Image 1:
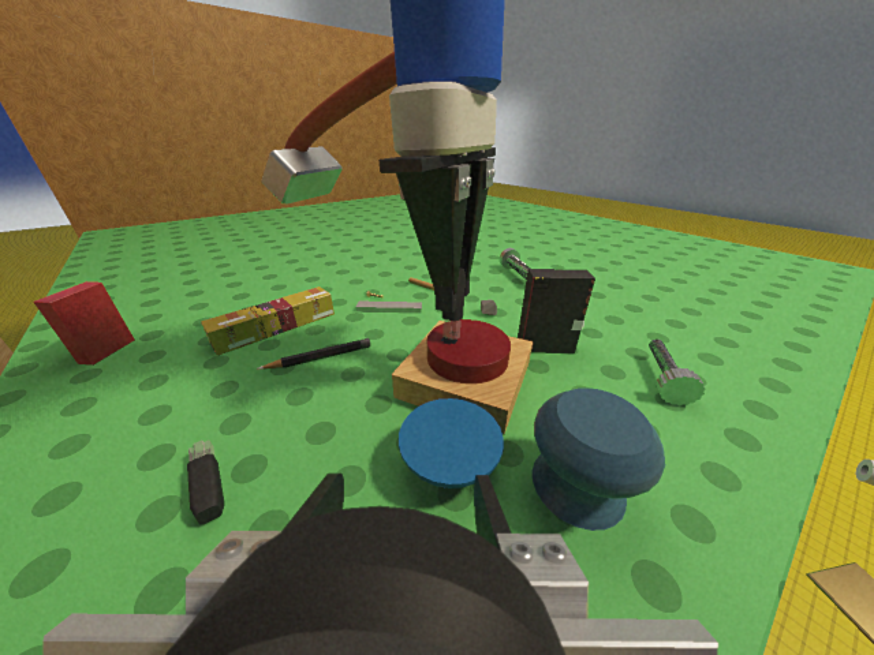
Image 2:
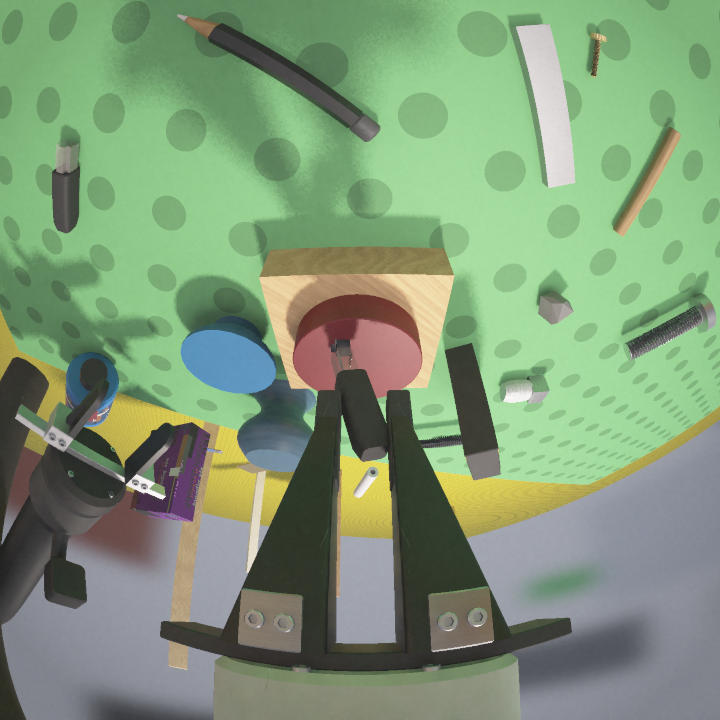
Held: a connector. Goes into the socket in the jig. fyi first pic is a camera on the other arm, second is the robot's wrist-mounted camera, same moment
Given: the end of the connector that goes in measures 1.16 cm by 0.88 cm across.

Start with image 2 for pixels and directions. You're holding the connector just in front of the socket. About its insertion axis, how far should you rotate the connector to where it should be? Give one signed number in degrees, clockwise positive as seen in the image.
-11°
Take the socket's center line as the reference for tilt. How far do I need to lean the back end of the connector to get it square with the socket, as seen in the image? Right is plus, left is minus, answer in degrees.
-15°
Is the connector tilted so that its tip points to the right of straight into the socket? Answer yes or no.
no
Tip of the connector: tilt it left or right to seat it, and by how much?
Right by 15°
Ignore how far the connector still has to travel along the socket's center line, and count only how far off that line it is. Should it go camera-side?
Yes.
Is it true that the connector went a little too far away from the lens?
Yes
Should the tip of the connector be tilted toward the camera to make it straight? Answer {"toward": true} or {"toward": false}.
{"toward": true}
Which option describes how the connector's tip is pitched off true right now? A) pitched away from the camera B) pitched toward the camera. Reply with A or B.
A
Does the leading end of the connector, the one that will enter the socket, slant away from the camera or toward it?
away
